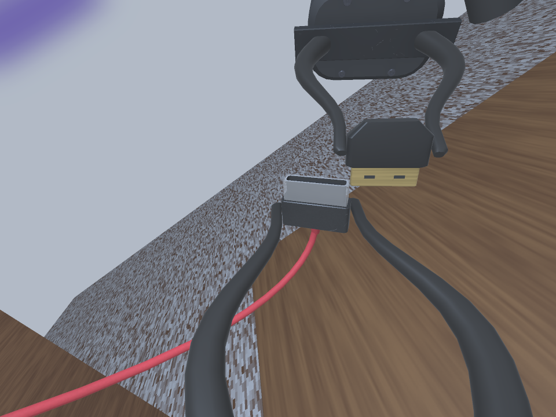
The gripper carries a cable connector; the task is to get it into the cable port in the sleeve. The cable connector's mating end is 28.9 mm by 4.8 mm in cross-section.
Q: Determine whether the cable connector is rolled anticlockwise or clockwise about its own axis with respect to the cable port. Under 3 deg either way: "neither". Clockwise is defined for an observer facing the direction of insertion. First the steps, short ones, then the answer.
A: Across its leading end, its midline runs from (349, 183) to (415, 184)
Matched to the cable port, that would run from (350, 181) to (416, 186)
So it's rolled about 10° anticlockwise
Final answer: Anticlockwise
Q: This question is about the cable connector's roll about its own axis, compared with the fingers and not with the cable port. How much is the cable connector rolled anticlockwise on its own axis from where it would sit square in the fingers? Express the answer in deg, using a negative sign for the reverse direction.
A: 1
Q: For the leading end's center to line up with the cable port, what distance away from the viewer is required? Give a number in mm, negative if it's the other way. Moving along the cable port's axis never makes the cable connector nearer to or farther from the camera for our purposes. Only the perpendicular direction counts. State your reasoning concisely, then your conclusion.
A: Leading end at (382, 184), cable port at (315, 180)
Gap along the axis ≈ 0.5 mm
Pushed straight in, it lands at (382, 185)
Its miss has a component of 1.1 px toward the viewer
Scale that way ≈ 1.01 px/mm
Offset = 1.1 / 1.01 = 1.1 mm
Final answer: 1.1
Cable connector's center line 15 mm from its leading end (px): (386, 153)
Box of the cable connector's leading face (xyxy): [349, 181, 416, 186]
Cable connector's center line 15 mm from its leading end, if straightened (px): (386, 153)
